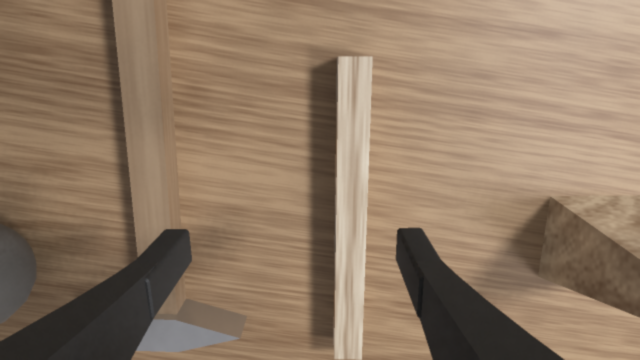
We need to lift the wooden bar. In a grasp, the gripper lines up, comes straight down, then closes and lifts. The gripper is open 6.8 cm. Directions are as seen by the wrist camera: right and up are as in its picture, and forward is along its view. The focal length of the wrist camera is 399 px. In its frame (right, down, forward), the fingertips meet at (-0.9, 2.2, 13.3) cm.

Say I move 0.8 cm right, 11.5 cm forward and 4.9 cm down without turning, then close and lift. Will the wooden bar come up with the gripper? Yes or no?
Yes
